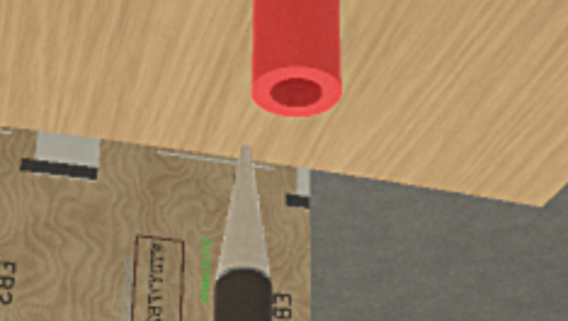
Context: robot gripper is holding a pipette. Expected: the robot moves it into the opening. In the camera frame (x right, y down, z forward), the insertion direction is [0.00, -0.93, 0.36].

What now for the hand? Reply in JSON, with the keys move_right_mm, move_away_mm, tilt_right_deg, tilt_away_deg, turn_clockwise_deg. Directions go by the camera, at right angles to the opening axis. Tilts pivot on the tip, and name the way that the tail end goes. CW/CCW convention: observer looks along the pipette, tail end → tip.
{"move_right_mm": 8.9, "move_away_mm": 6.5, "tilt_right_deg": 0, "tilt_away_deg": 9, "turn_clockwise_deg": 0}
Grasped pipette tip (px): [245, 147]
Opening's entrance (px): [296, 92]
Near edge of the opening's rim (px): [297, 77]
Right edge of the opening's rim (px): [323, 93]
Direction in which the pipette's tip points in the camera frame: [-0.01, -0.87, 0.50]
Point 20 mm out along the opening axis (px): [297, 188]
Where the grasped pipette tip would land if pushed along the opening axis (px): [247, 72]
